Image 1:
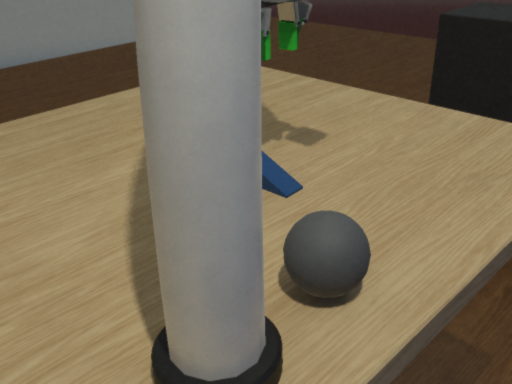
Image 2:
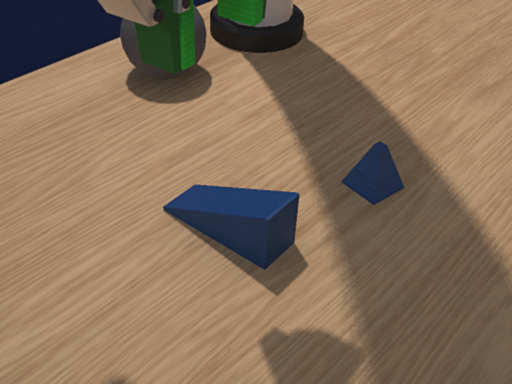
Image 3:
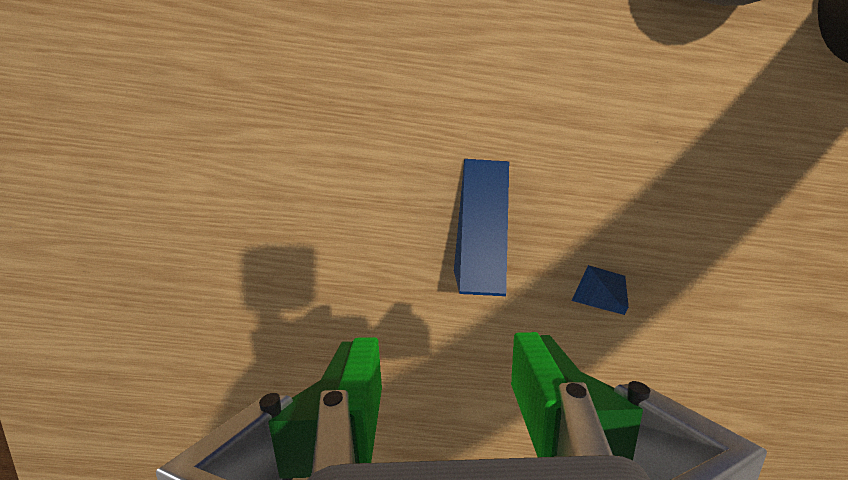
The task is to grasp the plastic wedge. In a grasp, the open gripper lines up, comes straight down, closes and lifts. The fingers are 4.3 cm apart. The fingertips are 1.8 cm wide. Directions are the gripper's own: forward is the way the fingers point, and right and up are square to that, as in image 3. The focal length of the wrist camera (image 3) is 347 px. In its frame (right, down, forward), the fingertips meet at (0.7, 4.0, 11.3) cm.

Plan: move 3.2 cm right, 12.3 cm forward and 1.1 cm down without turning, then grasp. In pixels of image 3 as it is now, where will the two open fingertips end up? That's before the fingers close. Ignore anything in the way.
(448, 258) and (512, 256)

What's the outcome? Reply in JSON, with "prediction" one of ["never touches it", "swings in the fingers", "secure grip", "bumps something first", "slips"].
{"prediction": "secure grip"}
